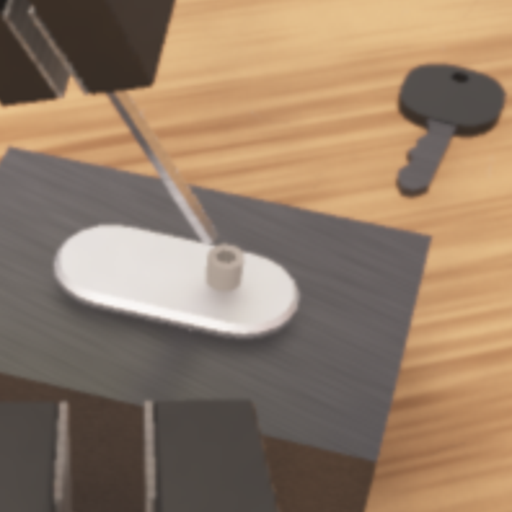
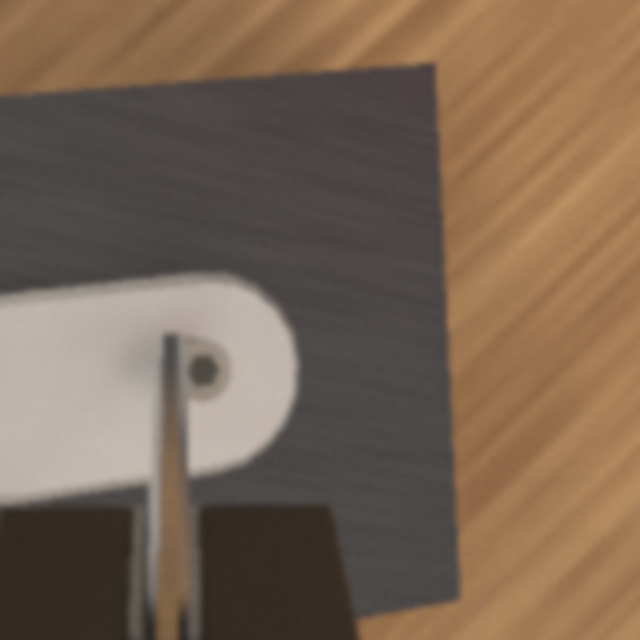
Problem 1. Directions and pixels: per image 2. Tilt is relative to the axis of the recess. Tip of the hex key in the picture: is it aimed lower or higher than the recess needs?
higher
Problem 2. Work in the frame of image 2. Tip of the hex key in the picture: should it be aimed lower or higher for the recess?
lower
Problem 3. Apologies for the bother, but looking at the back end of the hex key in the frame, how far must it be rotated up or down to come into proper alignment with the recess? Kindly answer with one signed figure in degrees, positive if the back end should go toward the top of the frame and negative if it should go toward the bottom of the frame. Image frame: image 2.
+25°
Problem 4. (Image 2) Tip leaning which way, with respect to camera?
Away from the camera.
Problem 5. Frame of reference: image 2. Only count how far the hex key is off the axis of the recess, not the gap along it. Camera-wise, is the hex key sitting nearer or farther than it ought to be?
nearer
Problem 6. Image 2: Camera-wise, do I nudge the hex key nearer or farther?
farther
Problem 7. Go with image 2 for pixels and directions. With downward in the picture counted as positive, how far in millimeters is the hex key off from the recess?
-1.8 mm
